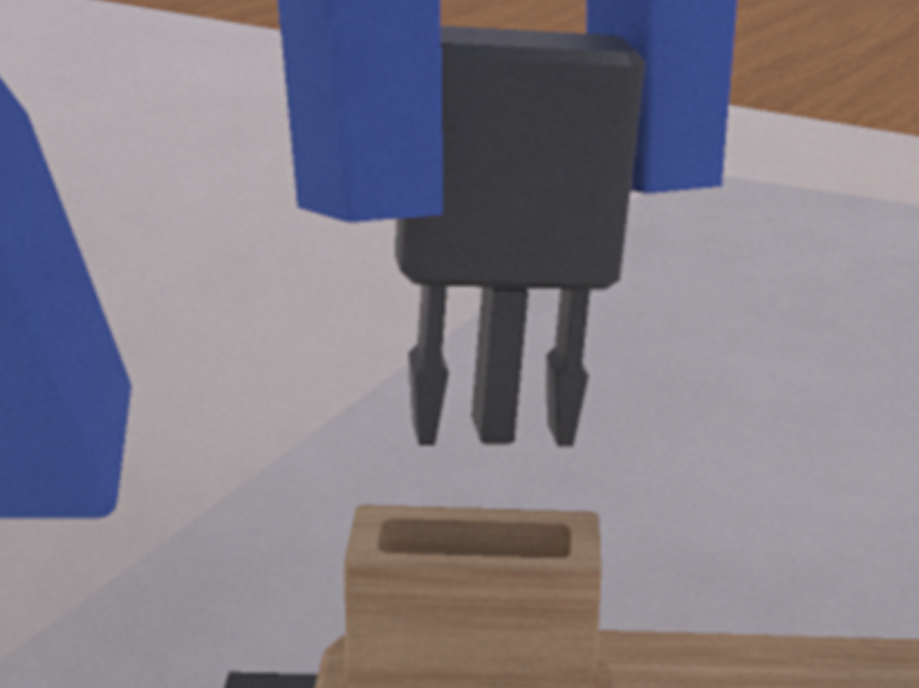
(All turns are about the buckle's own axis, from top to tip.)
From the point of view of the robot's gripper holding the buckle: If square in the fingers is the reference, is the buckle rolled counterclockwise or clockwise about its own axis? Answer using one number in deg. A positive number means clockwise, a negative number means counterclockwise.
+22
